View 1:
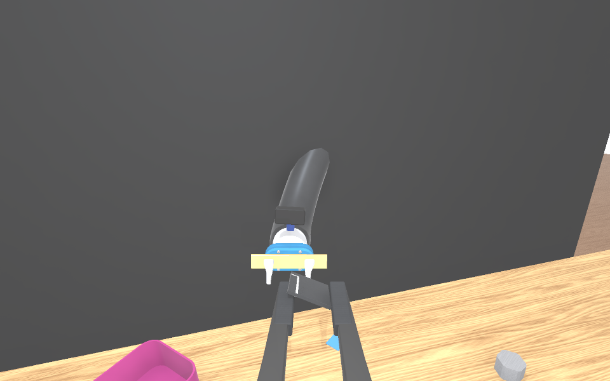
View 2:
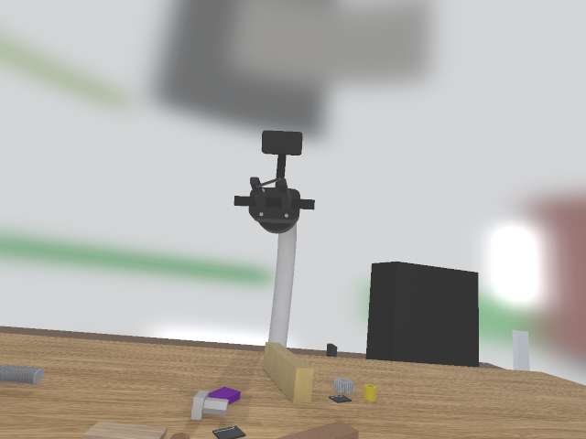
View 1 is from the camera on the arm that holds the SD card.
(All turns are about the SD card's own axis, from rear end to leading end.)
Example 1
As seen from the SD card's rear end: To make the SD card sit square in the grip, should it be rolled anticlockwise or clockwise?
anticlockwise
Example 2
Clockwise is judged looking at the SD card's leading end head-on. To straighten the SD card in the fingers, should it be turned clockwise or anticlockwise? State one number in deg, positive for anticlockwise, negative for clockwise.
-21
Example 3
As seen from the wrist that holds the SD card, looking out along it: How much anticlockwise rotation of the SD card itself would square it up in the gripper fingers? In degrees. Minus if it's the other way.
21
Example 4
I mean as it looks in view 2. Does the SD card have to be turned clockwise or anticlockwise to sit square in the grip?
clockwise
